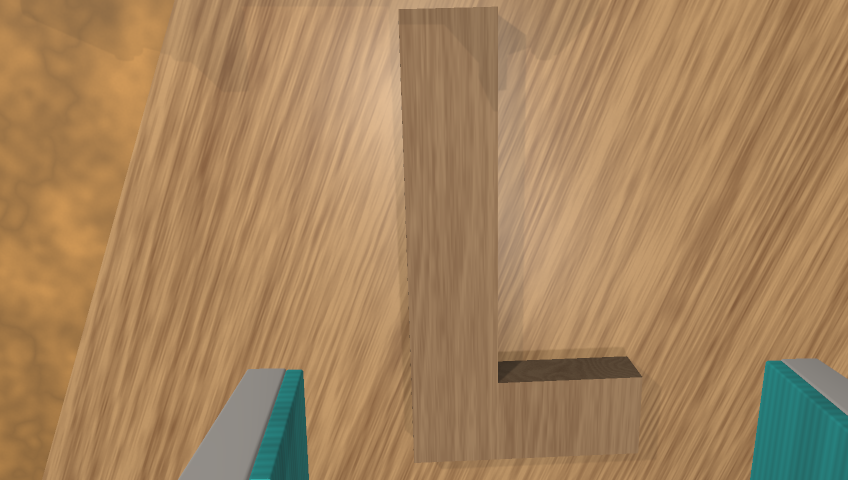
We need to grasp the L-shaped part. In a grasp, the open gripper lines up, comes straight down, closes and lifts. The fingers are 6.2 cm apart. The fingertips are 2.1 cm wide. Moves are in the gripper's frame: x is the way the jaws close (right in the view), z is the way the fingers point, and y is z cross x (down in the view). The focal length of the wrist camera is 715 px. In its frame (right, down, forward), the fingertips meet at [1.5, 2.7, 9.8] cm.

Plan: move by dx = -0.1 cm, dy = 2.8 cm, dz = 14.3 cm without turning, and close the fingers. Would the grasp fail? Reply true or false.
false

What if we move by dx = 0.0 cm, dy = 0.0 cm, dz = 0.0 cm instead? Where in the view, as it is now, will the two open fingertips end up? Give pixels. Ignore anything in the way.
[307, 439] and [754, 429]

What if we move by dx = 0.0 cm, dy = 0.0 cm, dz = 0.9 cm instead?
[314, 404] and [726, 396]

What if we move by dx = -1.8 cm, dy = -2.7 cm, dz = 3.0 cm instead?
[209, 199] and [581, 195]
